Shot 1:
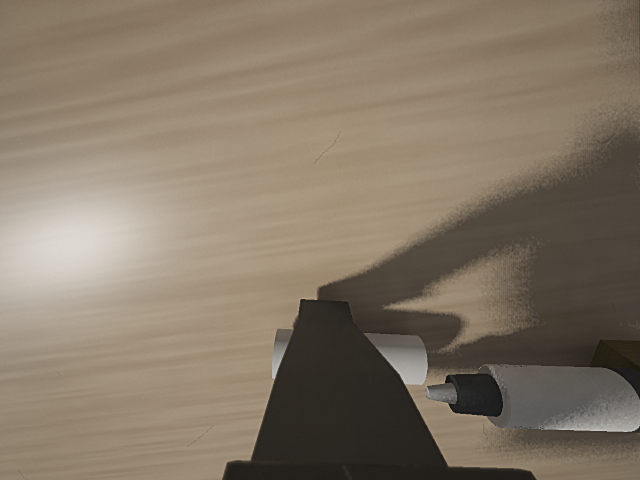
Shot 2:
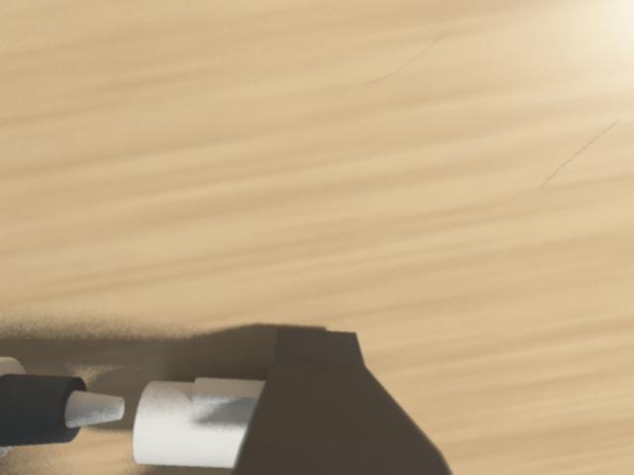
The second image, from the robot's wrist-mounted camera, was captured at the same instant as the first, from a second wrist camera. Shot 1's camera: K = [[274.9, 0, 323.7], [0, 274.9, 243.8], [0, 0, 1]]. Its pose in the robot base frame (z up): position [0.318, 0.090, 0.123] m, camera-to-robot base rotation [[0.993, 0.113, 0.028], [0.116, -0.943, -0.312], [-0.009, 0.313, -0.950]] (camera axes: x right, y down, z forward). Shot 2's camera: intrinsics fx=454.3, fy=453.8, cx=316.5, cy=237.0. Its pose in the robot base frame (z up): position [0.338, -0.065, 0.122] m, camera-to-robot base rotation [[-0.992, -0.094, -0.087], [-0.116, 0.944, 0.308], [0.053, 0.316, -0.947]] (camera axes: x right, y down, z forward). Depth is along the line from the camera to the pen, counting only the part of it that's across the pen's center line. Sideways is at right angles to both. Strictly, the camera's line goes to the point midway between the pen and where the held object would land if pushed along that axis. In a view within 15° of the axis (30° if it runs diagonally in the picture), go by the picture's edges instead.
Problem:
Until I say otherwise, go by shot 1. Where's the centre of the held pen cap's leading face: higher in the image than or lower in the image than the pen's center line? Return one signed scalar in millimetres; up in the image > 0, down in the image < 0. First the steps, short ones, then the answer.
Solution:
Leading end at [418, 359], pen at [426, 392]
Gap along the axis ≈ 2.3 mm
Pushed straight on, it lands at [424, 359]
Its miss has a component of 33.2 px up in the image
Scale that way ≈ 2.79 px/mm
Offset = 33.2 / 2.79 = 11.9 mm
Final answer: 11.9
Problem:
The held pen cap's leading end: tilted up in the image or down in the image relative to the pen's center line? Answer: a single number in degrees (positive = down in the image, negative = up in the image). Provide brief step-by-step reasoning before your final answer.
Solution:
Leading end at [418, 359]
50 mm back along its center line: [295, 353]
If it were straight, that would be at [295, 355]
The difference has a component of 1.6 px up in the image
At about 2.67 px/mm, that's 1.6 / 2.67 = 0.6 mm
Its tail end leans asin(0.6 / 50) = 1° that way, so its leading end points down in the image
Final answer: 1
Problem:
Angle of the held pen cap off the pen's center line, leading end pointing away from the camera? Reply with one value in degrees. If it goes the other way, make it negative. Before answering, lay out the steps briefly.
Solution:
If it were straight, the held pen cap would be seen about 72° from end-on
It's seen about 69° from end-on
Its tail end leans 72 - 69 = 3° toward the camera, so its leading end points away from the camera
Final answer: 3
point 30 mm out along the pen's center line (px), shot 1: [350, 390]
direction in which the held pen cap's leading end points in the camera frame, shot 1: [1.00, 0.06, 0.04]
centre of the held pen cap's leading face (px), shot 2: [145, 420]
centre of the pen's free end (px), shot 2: [120, 408]
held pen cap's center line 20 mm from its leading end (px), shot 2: [229, 424]
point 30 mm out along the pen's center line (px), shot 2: [258, 406]
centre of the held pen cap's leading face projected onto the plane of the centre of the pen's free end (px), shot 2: [135, 421]
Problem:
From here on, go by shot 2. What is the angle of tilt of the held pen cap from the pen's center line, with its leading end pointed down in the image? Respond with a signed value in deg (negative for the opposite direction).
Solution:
-3
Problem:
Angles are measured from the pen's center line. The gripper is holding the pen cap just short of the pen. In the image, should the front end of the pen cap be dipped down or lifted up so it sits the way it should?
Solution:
down
